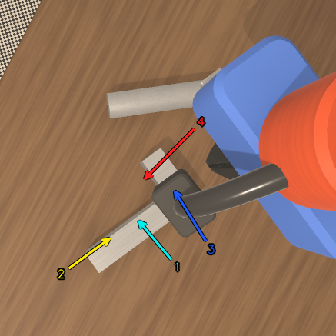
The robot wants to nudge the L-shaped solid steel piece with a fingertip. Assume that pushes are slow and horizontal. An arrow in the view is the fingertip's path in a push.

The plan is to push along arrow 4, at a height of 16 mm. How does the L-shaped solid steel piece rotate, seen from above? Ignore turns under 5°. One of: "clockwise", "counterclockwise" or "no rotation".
counterclockwise
